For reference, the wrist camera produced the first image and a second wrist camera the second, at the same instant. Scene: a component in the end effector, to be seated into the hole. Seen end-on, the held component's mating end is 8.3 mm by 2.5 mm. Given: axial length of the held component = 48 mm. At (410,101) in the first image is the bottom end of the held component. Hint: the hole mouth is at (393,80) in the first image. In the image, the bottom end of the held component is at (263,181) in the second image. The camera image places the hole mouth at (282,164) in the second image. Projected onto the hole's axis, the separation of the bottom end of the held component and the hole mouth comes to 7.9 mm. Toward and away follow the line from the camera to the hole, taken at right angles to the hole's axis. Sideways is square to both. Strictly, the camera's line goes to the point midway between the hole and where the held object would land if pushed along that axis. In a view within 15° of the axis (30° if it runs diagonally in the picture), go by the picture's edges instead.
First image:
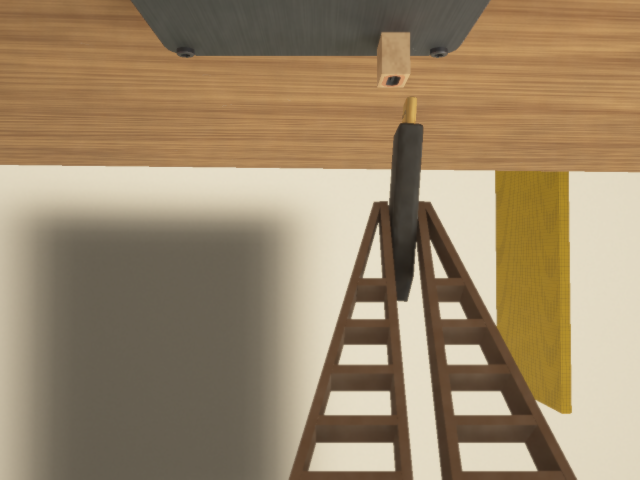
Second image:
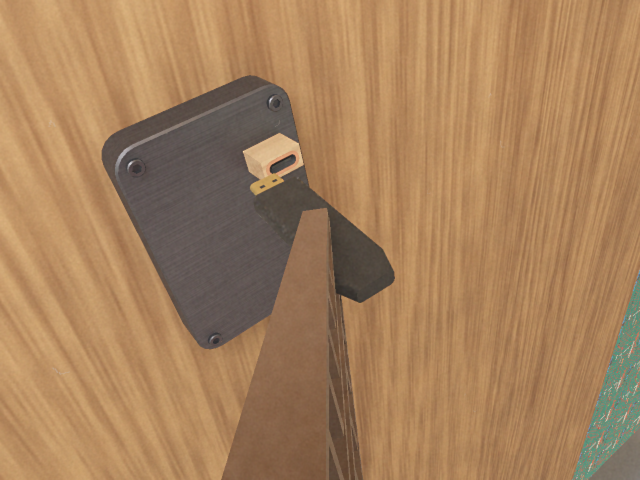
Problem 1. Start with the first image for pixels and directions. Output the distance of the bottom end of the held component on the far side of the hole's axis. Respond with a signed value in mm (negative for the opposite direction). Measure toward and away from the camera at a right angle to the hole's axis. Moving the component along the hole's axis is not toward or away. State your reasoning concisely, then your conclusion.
The first image: tip at (410,101), hole at (393,80)
The second image: tip at (263,181), hole at (282,164)
Let g be the gap along the axis, d the offset away from the first image's camera, and s the offset to the right in the first image
s ≈ 4.2 mm
In the first image it looks 4.9 mm out along the axis: 0.96 g + 0.27 d = 4.9
In the second image it looks 6.6 mm across the axis (down is positive): -0.87 d - 0.49 s = 6.6
Solving: g = 7.9 mm, d = -10.0 mm
Final answer: -10.0
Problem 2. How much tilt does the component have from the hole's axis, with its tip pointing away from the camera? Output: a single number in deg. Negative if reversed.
3
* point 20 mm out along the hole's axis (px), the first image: (393,158)
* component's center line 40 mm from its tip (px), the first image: (398,267)
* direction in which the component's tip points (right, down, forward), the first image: [0.08, -0.99, 0.08]
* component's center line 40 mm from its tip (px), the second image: (353,265)
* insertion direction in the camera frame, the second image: [-0.58, -0.43, 0.69]
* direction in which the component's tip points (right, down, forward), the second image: [-0.55, -0.52, 0.66]
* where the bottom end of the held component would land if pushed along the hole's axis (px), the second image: (248,171)
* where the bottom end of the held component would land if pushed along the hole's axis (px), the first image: (410,68)
